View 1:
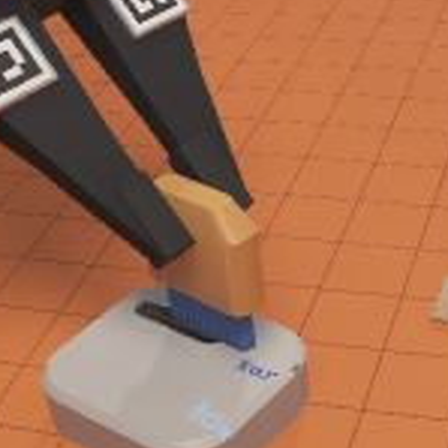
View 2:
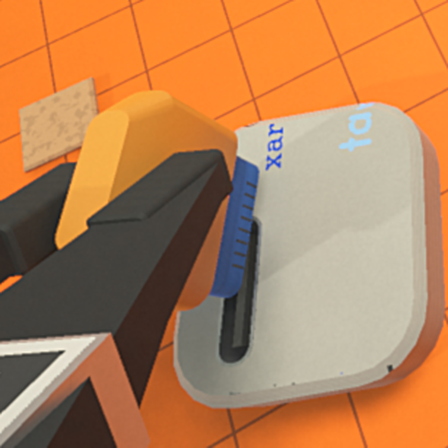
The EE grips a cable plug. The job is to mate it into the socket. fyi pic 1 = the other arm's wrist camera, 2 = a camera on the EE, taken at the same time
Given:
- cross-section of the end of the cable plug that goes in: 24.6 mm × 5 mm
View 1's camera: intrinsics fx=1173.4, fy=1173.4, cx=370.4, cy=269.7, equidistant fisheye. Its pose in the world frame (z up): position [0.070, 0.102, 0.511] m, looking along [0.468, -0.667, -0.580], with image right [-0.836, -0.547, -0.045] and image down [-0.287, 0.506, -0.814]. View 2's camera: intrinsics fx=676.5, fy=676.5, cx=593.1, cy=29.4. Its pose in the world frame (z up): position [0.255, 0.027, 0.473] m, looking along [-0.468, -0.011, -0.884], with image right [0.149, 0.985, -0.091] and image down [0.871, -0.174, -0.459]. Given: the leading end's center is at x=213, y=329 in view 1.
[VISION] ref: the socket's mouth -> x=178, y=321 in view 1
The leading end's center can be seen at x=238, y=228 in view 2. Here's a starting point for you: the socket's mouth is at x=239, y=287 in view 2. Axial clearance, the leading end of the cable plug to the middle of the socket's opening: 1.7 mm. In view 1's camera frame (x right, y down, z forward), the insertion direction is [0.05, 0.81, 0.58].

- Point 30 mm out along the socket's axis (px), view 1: x=159, y=211
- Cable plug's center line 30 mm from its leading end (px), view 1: x=195, y=216
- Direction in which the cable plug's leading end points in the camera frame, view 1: [0.05, 0.82, 0.58]
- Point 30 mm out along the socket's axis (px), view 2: x=123, y=261
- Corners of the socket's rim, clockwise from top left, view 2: x=231, y=221, x=260, y=216, x=248, y=359, x=217, y=365
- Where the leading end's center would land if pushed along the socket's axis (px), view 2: x=243, y=229
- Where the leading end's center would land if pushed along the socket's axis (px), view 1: x=214, y=335

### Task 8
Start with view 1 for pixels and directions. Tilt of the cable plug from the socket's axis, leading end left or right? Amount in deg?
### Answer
0°

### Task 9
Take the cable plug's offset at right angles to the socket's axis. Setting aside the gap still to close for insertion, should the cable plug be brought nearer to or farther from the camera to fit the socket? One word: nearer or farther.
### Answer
farther

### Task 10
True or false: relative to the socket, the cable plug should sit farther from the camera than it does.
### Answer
True

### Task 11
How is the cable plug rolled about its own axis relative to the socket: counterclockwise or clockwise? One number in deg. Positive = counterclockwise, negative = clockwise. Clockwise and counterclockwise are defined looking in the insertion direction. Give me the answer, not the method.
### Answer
-5

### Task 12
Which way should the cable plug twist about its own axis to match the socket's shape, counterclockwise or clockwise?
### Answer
Counterclockwise

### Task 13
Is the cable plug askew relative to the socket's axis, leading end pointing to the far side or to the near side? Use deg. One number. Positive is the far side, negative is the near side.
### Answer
0

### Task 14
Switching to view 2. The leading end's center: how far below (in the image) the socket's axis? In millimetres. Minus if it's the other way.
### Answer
-9.5

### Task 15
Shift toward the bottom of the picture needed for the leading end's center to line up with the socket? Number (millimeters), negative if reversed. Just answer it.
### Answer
9.5
